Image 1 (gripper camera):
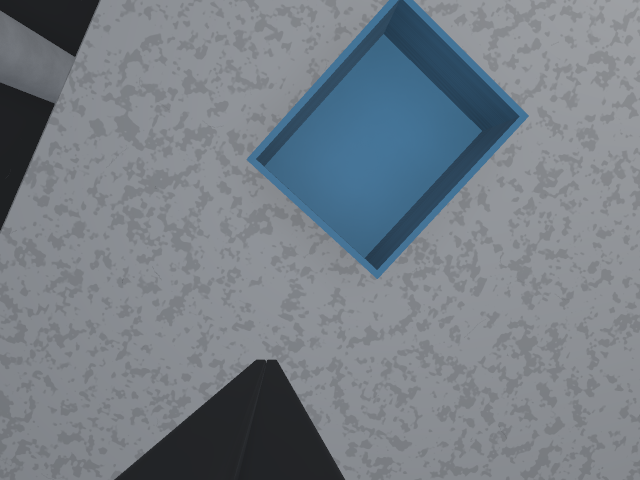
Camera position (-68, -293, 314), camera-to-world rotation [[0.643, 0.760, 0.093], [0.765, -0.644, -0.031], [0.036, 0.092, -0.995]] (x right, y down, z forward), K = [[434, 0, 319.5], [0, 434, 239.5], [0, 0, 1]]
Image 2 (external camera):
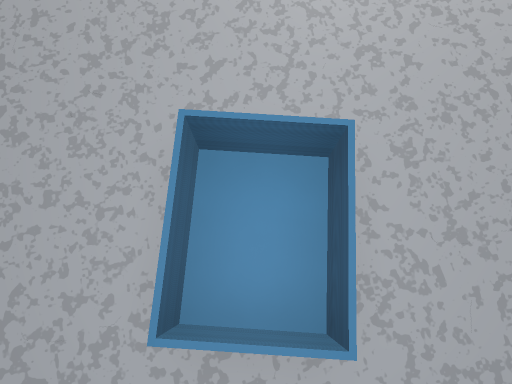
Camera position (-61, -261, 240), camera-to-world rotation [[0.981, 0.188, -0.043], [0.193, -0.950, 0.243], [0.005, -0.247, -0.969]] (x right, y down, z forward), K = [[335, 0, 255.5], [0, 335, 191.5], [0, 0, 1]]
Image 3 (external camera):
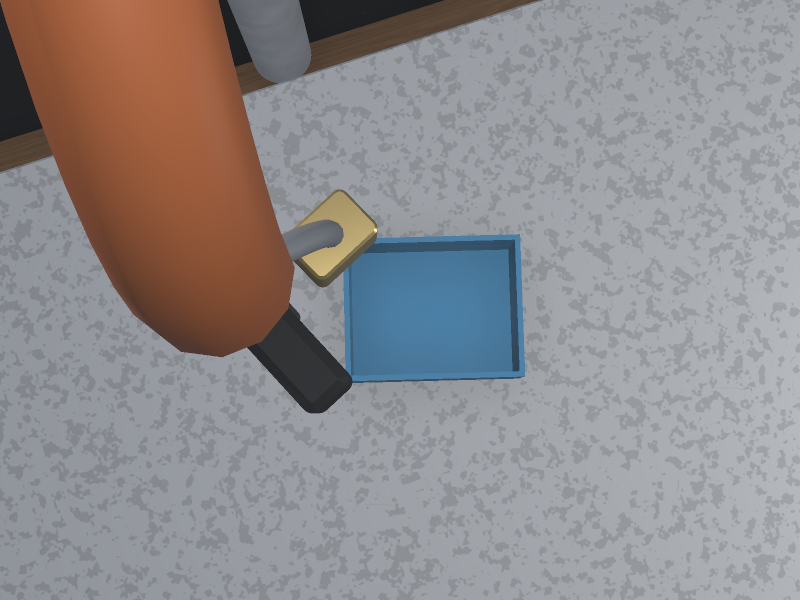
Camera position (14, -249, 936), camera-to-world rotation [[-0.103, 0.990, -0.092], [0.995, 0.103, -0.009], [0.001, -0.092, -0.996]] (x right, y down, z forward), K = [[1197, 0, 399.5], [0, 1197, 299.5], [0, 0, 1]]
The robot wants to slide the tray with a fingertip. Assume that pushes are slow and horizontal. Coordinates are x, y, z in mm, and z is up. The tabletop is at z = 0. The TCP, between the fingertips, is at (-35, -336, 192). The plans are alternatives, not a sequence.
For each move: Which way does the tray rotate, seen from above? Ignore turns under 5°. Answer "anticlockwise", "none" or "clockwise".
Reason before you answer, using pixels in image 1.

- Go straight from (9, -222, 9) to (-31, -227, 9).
Center of mass: (378, 145)
Path: (450, 218) to (409, 179)
The line of the push goes through the center of mass.
That leaves almost no lever to turn it.
Answer: none

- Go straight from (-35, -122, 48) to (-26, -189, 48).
Center of mass: (378, 145)
Path: (555, 59) to (479, 141)
Looking along the push, its line passes 43 mm left of the center of mass.
Pushing on the left turns it clockwise.
Answer: clockwise

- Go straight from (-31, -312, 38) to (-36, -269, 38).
Center of mass: (378, 145)
Path: (320, 262) to (365, 213)
Looking along the push, its line passes 23 mm right of the center of mass.
Pushing on the right turns it counterclockwise.
Answer: anticlockwise

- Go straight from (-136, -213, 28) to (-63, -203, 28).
Center of mass: (378, 145)
Path: (330, 36) to (415, 115)
Looking along the push, its line passes 29 mm left of the center of mass.
Pushing on the left turns it clockwise.
Answer: clockwise

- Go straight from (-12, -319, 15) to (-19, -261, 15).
Center of mass: (378, 145)
Path: (328, 285) to (385, 223)
Looking along the push, its line passes 40 mm right of the center of mass.
Pushing on the right turns it counterclockwise.
Answer: anticlockwise

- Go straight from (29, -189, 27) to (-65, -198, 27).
Center of mass: (378, 145)
Path: (516, 209) to (419, 109)
Looking along the push, its line passes 34 mm right of the center of mass.
Pushing on the right turns it counterclockwise.
Answer: anticlockwise
